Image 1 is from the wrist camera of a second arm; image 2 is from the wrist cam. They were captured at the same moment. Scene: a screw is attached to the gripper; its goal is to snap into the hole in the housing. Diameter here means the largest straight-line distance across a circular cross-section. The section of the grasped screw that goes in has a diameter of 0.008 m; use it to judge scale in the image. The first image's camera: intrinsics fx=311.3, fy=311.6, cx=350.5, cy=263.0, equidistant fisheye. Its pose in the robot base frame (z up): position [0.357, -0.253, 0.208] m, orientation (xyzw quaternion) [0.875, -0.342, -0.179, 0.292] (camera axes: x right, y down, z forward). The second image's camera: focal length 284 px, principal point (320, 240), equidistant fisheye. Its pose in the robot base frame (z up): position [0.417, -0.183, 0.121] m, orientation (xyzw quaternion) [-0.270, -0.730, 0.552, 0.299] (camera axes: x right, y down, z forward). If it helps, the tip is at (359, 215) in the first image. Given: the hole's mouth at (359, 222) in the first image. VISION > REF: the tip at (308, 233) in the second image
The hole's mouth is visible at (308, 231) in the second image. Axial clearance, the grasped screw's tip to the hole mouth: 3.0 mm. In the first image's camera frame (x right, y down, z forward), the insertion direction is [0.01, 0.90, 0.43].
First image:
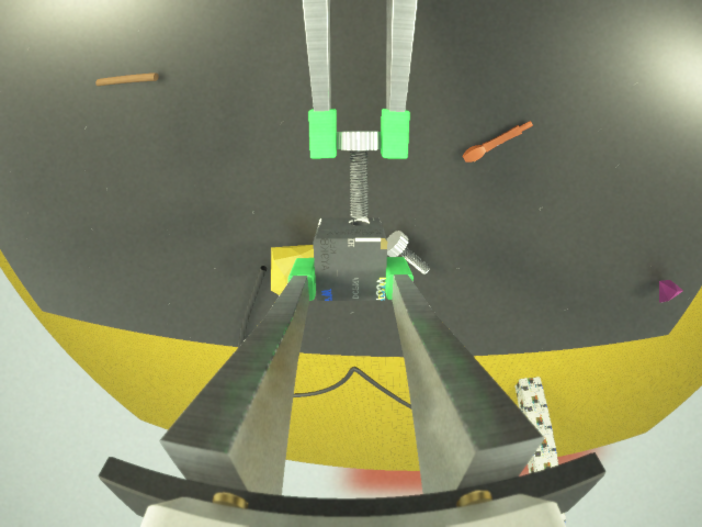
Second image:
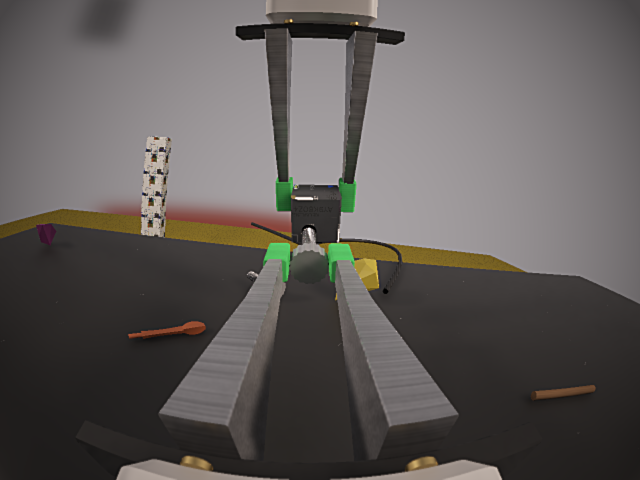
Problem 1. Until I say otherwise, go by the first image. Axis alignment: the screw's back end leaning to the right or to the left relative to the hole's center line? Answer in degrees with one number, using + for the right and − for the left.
0

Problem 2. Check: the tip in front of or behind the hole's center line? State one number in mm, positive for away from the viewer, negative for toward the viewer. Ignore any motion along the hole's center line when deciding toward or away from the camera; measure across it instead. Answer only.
0

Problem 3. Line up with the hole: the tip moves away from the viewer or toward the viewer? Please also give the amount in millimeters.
0 mm
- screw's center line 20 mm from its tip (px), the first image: (358, 172)
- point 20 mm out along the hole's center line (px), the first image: (359, 178)
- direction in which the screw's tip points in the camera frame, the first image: [0.01, 0.90, 0.43]
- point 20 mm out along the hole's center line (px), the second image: (308, 247)
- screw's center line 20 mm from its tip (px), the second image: (308, 249)
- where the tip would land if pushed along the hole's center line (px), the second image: (308, 231)
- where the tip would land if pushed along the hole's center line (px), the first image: (359, 222)
